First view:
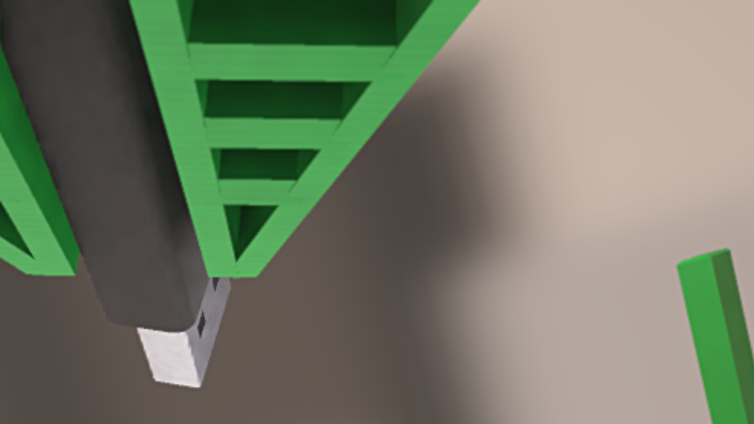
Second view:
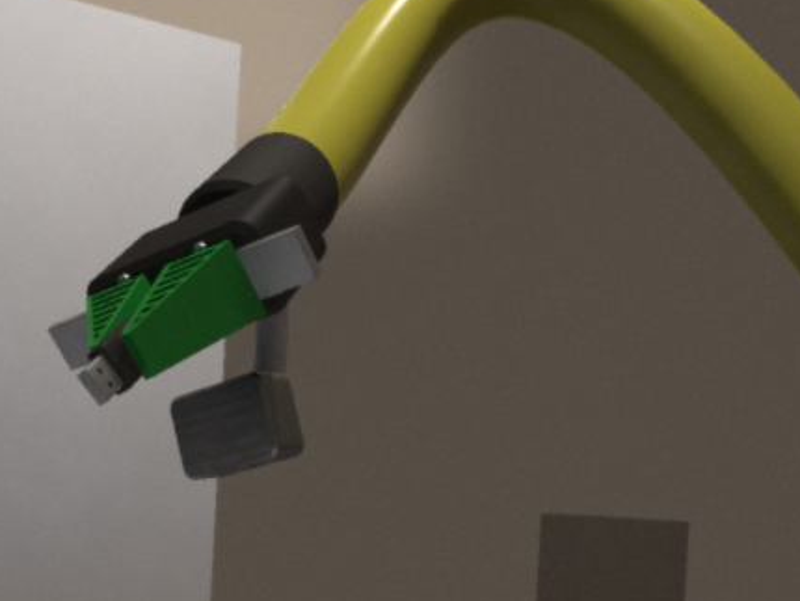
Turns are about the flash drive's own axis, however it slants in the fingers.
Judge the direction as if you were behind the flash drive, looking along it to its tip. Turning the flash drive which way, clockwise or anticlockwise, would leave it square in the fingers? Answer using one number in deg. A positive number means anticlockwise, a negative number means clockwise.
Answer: 10

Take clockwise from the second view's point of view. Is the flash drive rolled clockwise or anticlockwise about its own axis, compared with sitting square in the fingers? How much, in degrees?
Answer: anticlockwise, 10°

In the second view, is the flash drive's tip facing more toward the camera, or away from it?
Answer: toward

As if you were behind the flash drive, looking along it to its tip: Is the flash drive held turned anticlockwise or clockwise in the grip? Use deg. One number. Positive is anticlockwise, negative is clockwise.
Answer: -10

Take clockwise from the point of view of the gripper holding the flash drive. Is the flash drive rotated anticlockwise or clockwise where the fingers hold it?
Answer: clockwise
